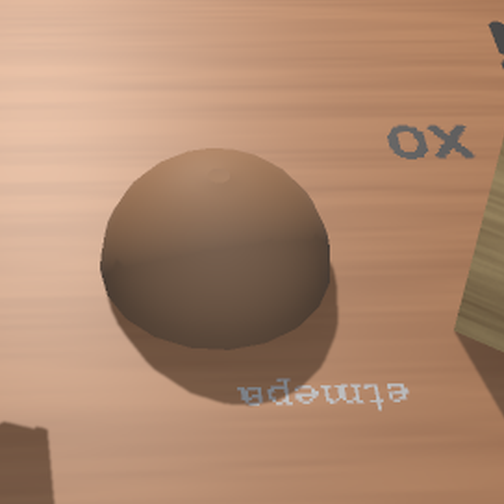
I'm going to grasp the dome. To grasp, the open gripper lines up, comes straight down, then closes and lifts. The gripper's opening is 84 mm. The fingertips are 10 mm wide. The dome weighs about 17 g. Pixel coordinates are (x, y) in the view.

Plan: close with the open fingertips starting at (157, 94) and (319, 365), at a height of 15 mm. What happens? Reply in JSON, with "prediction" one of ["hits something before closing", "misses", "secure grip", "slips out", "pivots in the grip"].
{"prediction": "slips out"}
